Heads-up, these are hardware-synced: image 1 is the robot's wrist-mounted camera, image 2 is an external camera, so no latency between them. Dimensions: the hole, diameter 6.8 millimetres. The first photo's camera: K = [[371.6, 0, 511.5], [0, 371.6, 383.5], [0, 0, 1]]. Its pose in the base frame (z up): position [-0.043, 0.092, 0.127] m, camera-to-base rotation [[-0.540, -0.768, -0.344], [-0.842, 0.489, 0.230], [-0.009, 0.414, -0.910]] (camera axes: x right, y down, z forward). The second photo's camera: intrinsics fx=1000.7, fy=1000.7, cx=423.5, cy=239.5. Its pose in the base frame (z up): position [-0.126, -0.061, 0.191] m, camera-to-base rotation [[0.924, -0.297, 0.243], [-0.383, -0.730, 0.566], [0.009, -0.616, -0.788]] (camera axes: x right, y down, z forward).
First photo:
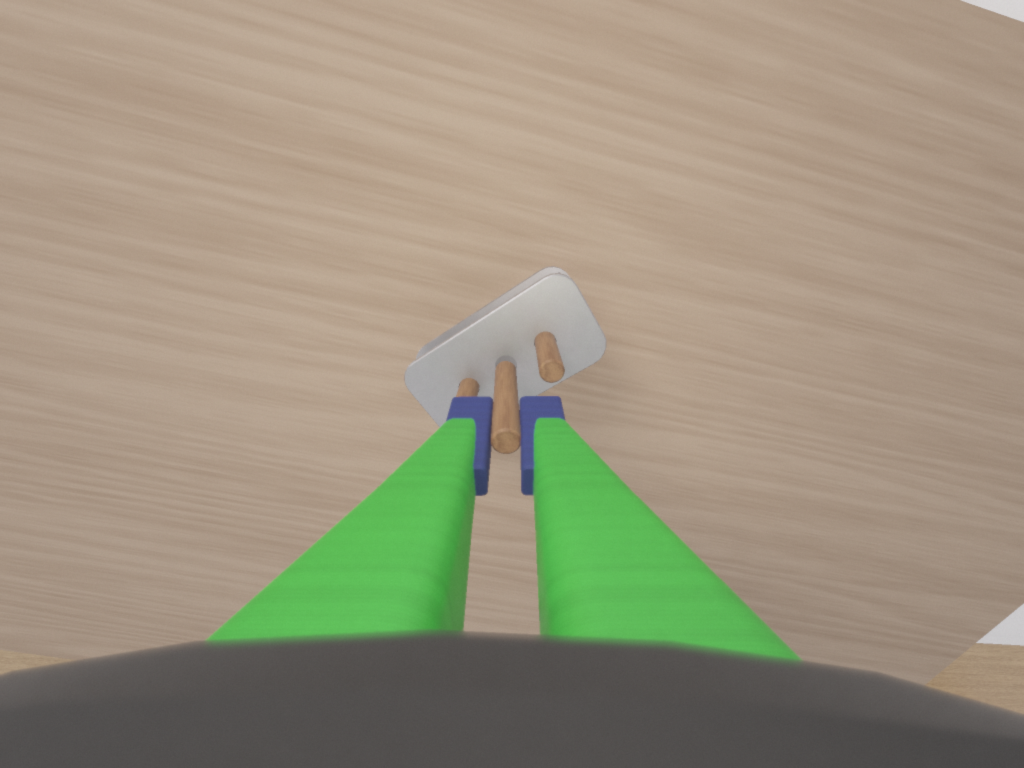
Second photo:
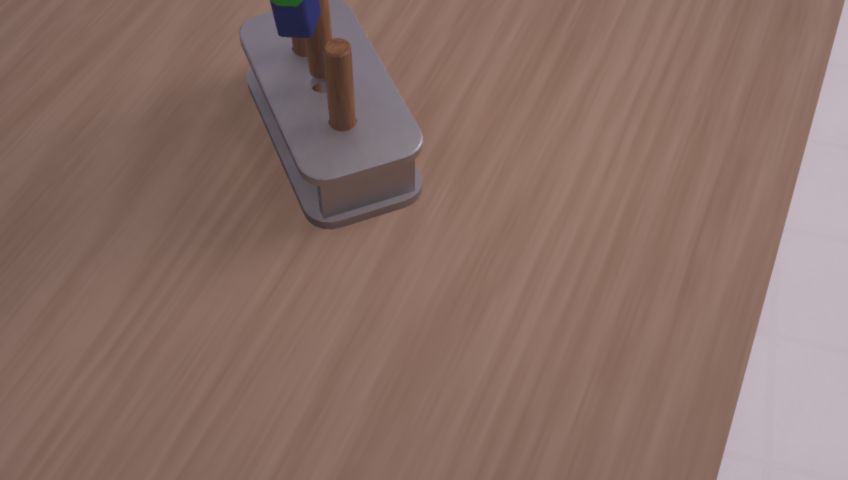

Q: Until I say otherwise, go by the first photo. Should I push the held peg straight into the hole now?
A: Yes. It's lined up and straight, so push it straight in.
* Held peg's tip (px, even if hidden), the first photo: [505, 370]
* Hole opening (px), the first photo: [506, 365]
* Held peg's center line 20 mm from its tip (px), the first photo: [505, 400]
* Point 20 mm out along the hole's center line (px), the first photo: [504, 393]
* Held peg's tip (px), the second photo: [322, 71]
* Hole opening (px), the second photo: [323, 83]
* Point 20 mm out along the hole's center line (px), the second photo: [317, 19]
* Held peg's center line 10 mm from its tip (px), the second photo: [319, 40]
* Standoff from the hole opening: 4.0 mm
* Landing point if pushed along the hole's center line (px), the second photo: [323, 83]
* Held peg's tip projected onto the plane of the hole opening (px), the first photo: [506, 365]
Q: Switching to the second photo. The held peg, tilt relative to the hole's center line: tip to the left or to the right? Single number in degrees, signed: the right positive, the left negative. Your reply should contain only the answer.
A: 0
